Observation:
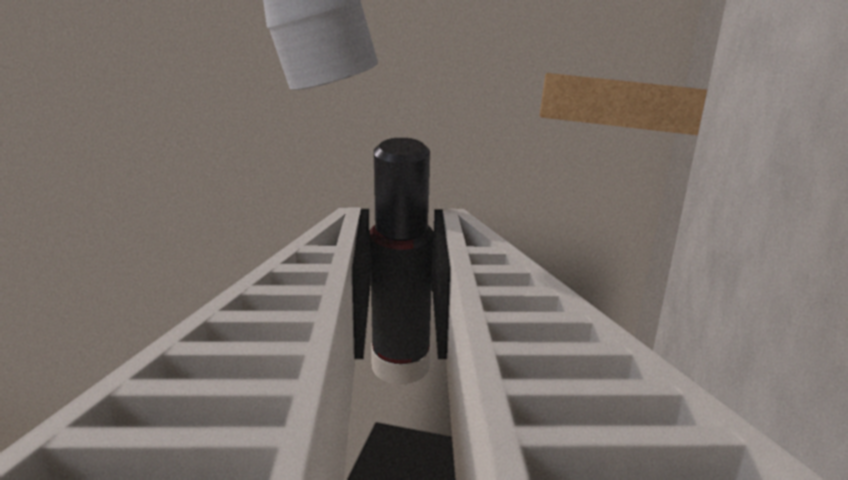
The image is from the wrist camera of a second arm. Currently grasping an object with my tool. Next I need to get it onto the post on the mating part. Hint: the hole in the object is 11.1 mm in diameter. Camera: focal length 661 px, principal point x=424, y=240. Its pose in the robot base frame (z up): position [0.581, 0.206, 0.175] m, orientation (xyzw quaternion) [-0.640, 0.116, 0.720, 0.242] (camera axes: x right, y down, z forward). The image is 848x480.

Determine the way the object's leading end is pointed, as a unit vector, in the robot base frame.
[-0.78, -0.53, -0.33]

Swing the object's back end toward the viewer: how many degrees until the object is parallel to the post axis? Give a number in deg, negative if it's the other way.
10

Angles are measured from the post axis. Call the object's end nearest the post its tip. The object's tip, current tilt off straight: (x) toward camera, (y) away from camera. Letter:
x

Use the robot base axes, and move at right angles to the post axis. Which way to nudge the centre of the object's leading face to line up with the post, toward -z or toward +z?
-z

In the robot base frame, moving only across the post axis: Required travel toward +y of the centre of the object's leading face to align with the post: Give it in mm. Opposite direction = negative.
5.2

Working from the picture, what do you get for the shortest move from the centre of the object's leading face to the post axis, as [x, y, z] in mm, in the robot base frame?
[-2.7, 5.2, -10.1]

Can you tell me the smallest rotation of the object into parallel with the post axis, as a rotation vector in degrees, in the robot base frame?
[-9, 15, -5]

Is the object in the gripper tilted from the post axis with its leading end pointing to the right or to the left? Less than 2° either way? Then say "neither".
Right

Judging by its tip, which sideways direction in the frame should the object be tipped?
Left

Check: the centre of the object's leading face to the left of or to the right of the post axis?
Left

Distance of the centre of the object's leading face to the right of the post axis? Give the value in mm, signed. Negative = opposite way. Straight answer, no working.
-11.3

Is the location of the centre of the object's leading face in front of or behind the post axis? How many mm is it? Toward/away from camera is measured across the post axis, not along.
2.7 mm in front

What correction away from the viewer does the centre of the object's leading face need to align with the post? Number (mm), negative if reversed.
2.7

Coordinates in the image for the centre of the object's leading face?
x=334, y=76

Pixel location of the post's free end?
x=401, y=146

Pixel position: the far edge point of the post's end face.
x=400, y=137

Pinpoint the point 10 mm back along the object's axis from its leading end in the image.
x=315, y=14

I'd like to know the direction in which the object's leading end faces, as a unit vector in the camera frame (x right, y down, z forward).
[0.26, 0.89, 0.37]

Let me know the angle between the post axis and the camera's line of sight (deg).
67

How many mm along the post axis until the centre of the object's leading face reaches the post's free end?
13.6 mm

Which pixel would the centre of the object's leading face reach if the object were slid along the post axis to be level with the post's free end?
x=338, y=152
